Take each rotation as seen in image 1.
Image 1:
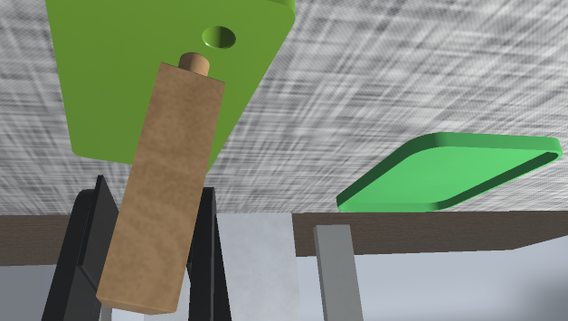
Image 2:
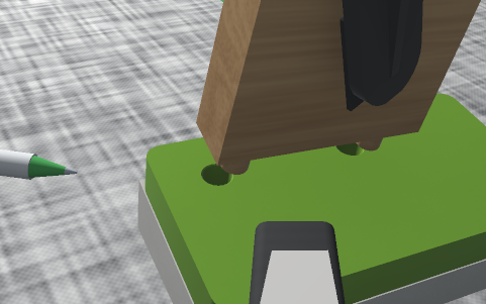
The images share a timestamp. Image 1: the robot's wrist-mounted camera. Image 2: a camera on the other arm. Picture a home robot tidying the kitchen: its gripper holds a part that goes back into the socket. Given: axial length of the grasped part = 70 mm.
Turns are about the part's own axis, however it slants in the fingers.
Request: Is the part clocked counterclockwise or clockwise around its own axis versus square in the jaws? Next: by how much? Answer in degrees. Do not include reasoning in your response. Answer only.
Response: clockwise, 16°
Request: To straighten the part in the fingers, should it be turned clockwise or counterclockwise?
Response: counterclockwise
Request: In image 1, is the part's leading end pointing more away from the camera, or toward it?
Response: away
